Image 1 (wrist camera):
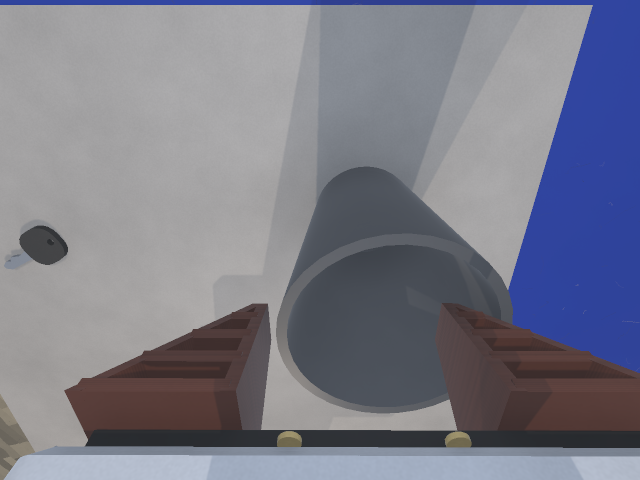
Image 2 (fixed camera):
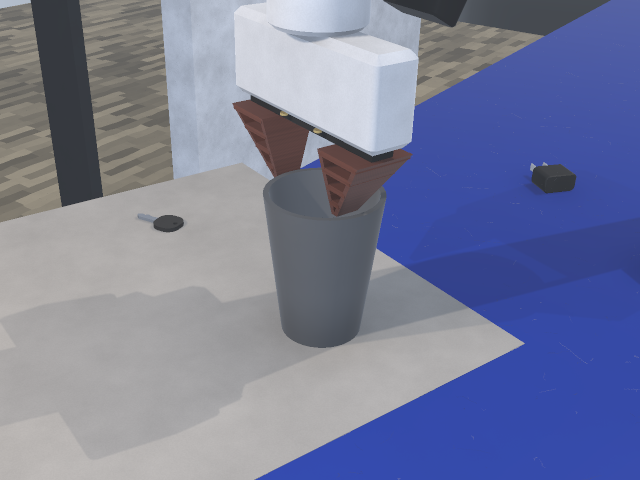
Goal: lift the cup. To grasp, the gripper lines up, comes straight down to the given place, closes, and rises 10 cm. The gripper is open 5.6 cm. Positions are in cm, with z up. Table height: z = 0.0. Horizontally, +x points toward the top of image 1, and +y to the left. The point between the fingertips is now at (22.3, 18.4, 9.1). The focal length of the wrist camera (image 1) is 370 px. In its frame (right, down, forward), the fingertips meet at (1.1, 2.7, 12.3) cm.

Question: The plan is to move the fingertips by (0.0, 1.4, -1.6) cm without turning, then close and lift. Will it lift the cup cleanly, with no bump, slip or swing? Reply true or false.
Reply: true
